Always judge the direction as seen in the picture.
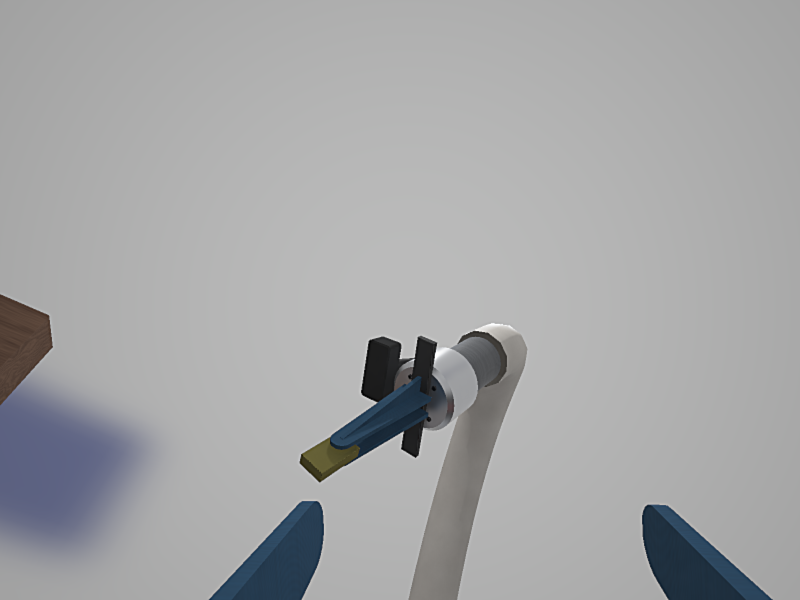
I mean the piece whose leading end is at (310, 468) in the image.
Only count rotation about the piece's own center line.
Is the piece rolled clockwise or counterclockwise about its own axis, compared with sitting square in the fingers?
clockwise
